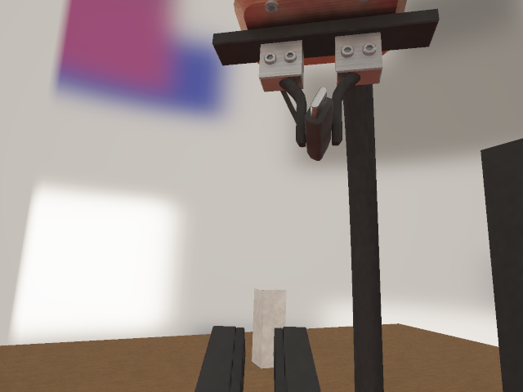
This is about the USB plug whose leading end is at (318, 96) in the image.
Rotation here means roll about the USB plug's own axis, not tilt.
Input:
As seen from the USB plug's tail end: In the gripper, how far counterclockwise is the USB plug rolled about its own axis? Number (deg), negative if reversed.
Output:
27
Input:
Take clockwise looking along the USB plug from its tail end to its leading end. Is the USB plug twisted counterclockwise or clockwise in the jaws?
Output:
counterclockwise
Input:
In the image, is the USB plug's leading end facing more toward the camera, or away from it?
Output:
toward
